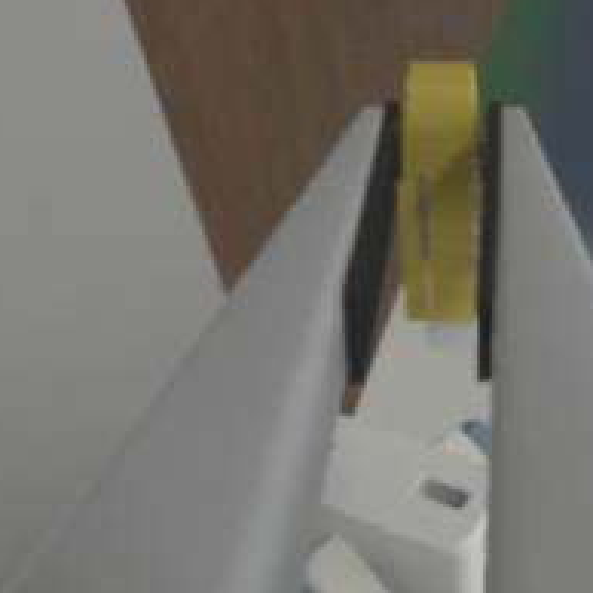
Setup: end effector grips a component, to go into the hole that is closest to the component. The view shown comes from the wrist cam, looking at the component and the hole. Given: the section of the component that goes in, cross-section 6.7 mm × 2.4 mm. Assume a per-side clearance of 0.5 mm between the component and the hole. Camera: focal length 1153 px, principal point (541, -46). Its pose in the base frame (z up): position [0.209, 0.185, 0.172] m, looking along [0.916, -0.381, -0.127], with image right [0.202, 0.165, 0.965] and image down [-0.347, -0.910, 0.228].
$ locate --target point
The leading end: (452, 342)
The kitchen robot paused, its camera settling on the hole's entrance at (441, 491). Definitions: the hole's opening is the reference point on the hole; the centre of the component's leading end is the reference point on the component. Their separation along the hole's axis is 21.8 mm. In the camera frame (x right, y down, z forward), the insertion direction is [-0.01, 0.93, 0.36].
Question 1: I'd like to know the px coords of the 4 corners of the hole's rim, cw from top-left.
(423, 474), (471, 491), (460, 509), (412, 491)
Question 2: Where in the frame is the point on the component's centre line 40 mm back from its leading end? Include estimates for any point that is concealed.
(440, 83)
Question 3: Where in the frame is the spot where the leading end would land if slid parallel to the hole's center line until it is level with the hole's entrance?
(455, 464)
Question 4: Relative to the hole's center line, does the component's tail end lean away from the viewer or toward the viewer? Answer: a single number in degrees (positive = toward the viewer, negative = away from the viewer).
0
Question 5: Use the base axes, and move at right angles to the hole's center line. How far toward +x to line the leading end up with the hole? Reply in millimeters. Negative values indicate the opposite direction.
-5.2
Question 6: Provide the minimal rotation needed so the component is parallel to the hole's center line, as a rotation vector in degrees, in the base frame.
[1, 0, 0]
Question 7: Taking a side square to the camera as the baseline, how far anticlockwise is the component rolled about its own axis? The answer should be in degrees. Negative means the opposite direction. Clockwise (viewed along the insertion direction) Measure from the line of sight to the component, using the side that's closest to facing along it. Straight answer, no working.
-5
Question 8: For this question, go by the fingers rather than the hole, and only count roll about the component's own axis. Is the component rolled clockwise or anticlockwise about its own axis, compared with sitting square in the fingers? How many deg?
0 deg
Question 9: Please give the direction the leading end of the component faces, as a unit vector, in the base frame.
[0.00, -0.98, 0.18]
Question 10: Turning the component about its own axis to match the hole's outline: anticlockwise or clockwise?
Clockwise
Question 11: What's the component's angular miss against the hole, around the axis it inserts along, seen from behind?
24 degrees counterclockwise
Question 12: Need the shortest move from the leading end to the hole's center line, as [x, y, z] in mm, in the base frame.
[-5.2, -0.1, -0.5]
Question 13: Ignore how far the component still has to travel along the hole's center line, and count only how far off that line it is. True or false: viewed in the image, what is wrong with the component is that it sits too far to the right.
True
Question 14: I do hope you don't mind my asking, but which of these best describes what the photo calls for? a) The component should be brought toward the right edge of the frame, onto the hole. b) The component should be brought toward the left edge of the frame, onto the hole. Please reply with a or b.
b
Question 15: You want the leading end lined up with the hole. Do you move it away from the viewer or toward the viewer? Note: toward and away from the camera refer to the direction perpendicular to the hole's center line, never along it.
Toward
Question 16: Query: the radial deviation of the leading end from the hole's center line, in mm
5.3 mm
